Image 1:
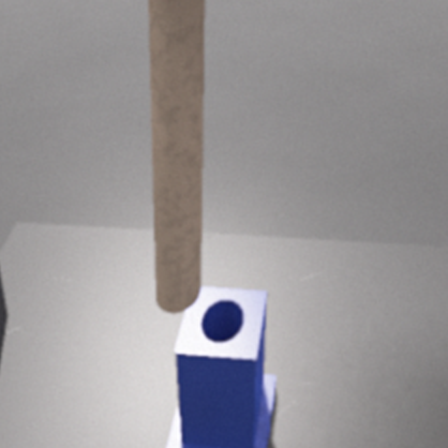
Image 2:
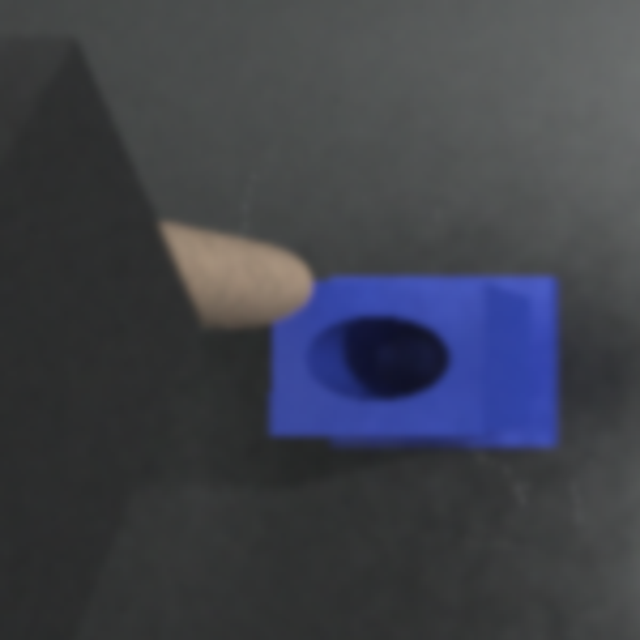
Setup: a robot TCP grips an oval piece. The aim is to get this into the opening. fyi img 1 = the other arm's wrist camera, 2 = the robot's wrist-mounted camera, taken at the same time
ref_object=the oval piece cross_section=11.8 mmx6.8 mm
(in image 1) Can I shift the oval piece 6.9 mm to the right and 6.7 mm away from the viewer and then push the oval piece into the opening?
No. Tilt the oval piece's back end 2° to the left and 3° toward the viewer, pivoting on its tip. Then make that move, and slide it straight in.
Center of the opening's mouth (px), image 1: [222, 320]
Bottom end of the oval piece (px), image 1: [178, 292]
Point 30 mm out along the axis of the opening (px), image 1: [220, 157]
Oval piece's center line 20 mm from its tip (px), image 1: [177, 171]
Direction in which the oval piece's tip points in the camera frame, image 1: [0.02, 0.81, 0.58]
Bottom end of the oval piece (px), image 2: [235, 284]
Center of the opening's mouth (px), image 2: [377, 358]
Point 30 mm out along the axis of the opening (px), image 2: [238, 351]
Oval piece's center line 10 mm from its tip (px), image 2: [187, 278]
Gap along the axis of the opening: 11.0 mm
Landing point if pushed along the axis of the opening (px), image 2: [286, 292]
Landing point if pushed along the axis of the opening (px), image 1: [181, 347]
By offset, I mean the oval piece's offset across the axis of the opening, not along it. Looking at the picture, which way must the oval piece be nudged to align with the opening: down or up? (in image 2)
Down
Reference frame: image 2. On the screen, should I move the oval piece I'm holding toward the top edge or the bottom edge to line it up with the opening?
bottom
